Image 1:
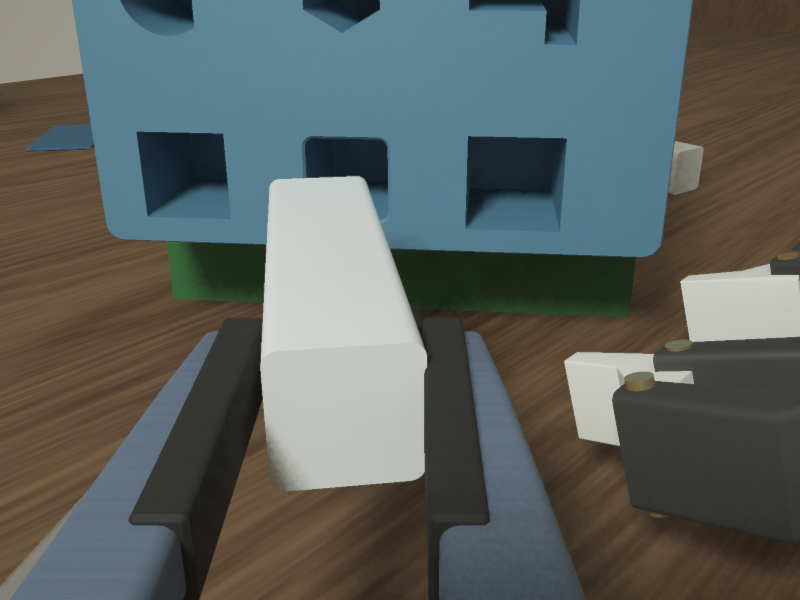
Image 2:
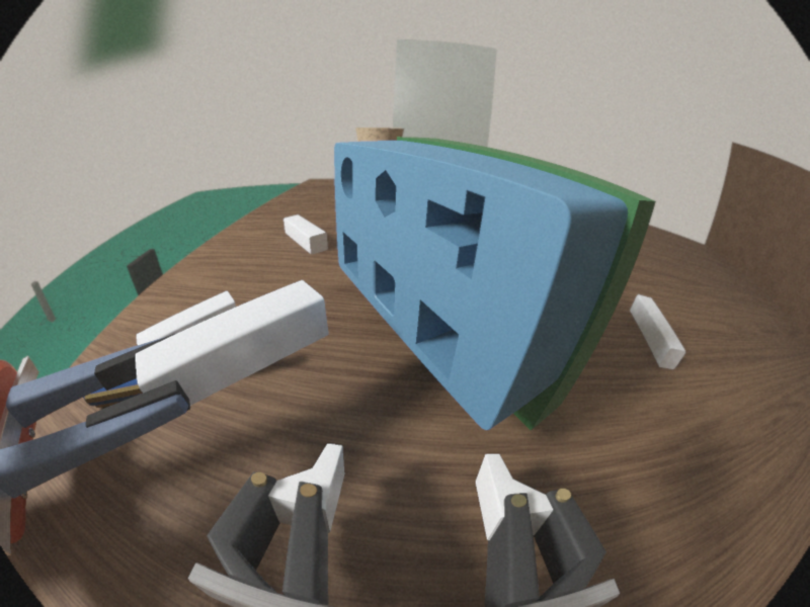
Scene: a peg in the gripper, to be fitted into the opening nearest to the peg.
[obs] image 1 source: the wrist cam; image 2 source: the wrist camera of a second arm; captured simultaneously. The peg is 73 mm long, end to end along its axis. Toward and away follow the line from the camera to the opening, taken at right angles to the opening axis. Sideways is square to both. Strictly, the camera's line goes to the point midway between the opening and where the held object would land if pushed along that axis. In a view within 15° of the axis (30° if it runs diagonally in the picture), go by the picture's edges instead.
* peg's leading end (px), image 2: [314, 307]
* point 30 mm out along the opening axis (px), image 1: [321, 221]
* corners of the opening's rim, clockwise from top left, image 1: [303, 138], [387, 140], [388, 221], [307, 218]
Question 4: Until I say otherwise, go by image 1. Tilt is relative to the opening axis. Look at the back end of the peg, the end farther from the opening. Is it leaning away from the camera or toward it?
Toward it
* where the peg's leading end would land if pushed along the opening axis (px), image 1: [347, 180]
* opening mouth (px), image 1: [346, 180]
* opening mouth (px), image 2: [383, 288]
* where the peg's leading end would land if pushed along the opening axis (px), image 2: [383, 288]
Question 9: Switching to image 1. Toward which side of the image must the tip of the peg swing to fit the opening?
Right
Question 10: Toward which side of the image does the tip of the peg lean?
Left
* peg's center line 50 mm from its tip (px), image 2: [201, 360]
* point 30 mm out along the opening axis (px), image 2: [318, 306]
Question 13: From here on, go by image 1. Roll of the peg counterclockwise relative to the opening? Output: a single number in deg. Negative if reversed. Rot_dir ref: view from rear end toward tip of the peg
0
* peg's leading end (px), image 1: [320, 224]
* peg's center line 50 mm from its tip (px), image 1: [335, 333]
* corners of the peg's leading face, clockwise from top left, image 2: [300, 279], [324, 298], [329, 336], [306, 315]
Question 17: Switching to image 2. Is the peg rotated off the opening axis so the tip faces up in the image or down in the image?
up
